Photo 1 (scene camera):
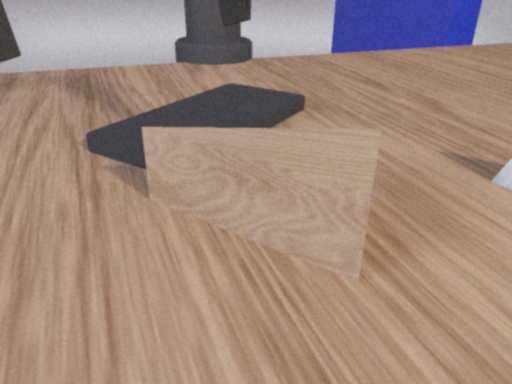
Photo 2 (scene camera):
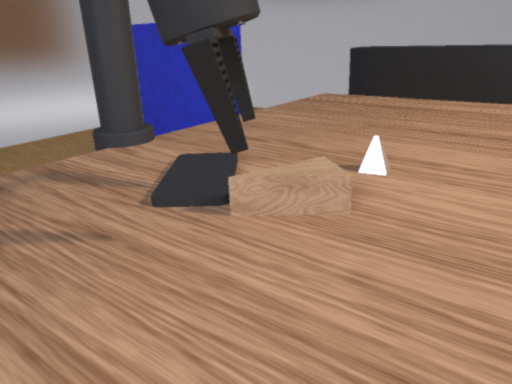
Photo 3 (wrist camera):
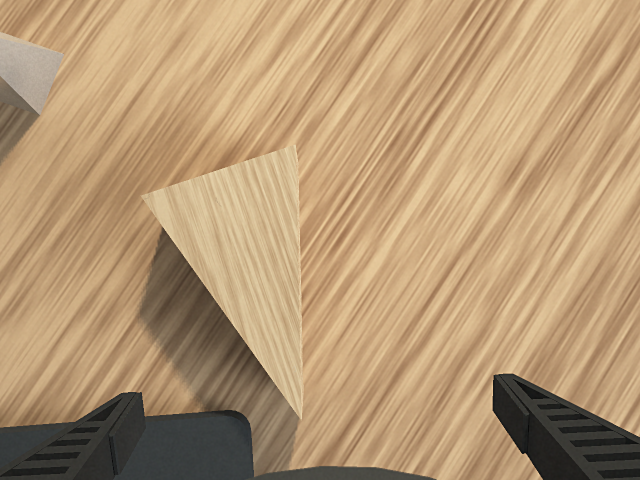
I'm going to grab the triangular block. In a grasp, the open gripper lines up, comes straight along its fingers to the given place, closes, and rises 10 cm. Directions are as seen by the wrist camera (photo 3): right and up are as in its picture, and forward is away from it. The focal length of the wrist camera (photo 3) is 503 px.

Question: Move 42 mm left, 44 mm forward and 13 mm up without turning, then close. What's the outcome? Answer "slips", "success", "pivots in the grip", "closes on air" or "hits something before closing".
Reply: success

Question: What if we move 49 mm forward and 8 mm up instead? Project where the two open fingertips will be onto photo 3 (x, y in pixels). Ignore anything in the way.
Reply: [189, 347] and [448, 334]

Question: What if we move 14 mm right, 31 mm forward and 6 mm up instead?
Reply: [215, 362] and [501, 348]

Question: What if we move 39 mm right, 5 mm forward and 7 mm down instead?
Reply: [281, 427] and [616, 410]

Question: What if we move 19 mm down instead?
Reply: [143, 475] and [491, 457]
